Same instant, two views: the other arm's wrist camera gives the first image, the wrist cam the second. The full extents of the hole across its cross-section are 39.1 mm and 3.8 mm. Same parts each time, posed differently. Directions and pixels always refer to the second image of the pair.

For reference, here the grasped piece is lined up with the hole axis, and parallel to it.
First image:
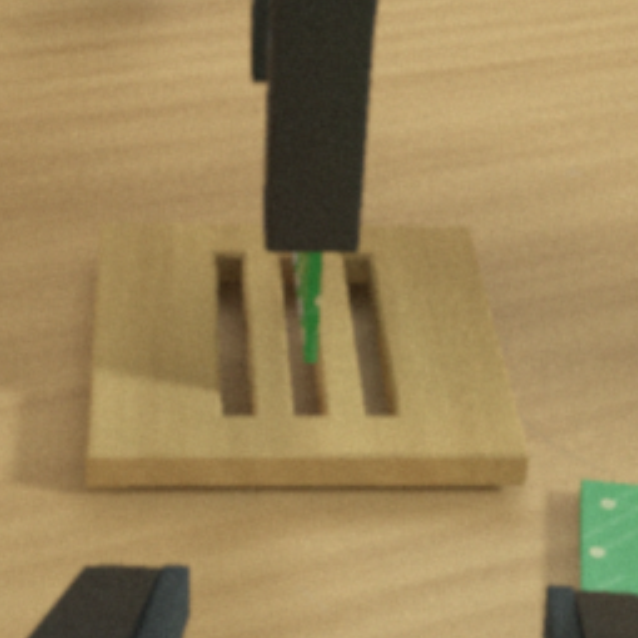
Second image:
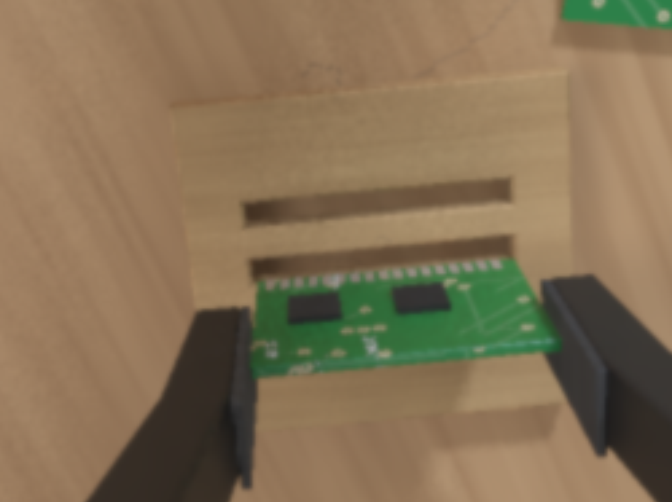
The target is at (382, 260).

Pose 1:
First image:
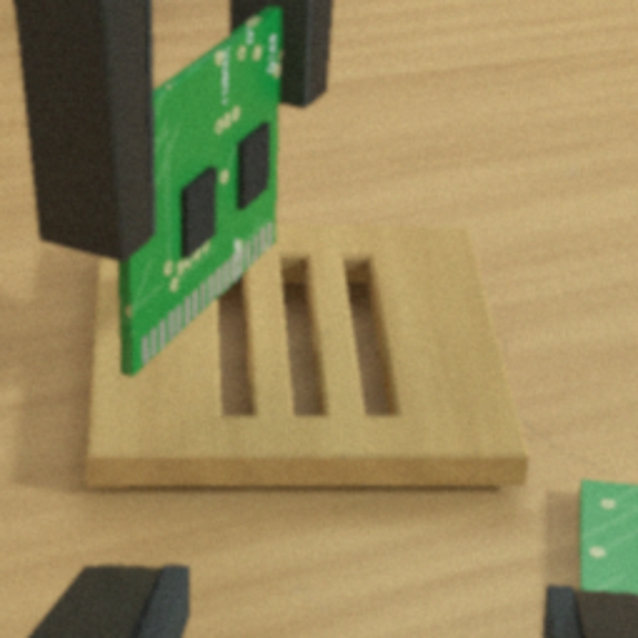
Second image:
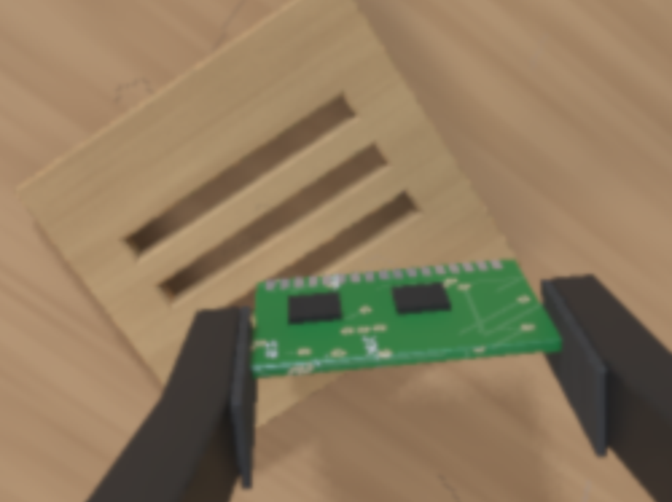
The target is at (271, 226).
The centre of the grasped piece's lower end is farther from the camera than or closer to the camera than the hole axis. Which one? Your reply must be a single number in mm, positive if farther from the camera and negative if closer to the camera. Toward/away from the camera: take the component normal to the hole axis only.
+6.7
